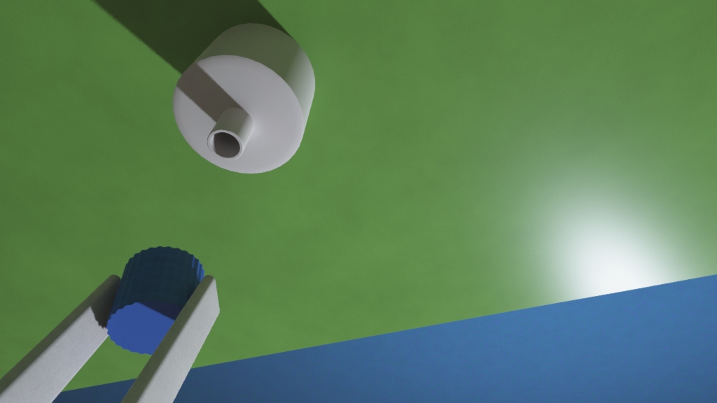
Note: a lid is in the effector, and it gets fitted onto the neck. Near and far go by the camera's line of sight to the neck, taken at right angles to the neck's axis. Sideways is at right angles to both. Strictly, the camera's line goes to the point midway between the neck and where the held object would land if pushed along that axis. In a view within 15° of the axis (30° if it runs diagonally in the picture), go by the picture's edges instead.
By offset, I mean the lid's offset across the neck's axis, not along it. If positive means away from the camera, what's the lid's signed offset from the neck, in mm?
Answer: +5.1 mm
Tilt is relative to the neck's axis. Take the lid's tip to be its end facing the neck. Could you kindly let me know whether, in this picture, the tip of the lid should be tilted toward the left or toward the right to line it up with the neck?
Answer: The tip should be tilted toward the right.
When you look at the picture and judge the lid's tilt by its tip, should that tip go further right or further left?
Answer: The tip should go further right.
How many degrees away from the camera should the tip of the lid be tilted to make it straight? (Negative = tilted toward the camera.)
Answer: -9°
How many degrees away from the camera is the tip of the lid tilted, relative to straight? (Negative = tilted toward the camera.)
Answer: 9°
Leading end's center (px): [165, 273]
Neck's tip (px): [225, 145]
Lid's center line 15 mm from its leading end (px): [157, 313]
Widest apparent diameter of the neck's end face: 38 px
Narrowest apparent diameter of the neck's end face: 29 px
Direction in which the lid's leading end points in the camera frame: [-0.21, -0.59, 0.78]
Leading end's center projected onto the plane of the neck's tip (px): [226, 157]
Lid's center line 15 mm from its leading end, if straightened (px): [144, 314]
